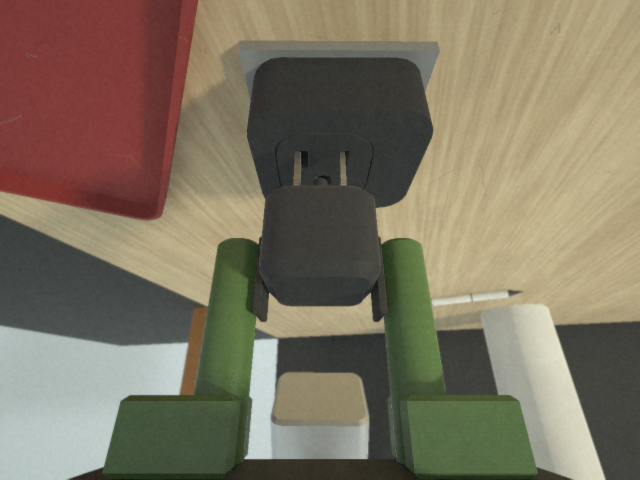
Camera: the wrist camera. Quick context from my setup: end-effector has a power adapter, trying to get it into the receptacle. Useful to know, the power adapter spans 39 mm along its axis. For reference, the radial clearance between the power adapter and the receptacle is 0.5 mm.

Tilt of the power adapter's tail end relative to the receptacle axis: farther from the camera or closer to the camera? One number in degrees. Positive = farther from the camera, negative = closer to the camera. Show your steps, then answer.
Tip at (320, 169)
30 mm back along its center line: (320, 259)
If it were straight, that would be at (320, 259)
The difference has a component of 0.0 px closer to the camera
At about 1.46 px/mm, that's 0.0 / 1.46 = 0.0 mm
Its tail end leans asin(0.0 / 30) = 0° that way
Answer: 0
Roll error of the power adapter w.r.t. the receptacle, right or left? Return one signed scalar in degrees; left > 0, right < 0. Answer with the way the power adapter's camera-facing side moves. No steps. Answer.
1
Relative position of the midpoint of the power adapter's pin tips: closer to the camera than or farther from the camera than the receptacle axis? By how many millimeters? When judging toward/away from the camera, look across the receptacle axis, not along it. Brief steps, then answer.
Tip at (320, 169), receptacle at (323, 170)
Gap along the axis ≈ 4.5 mm
Pushed straight in, it lands at (319, 158)
Its miss has a component of 12.4 px closer to the camera
Scale that way ≈ 2.05 px/mm
Offset = 12.4 / 2.05 = 6.0 mm
Answer: 6.0 mm closer
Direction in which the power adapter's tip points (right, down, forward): [0.00, -0.90, 0.44]
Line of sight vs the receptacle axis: 51°
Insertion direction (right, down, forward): [-0.01, -0.90, 0.44]
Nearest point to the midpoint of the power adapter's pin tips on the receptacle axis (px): (324, 181)
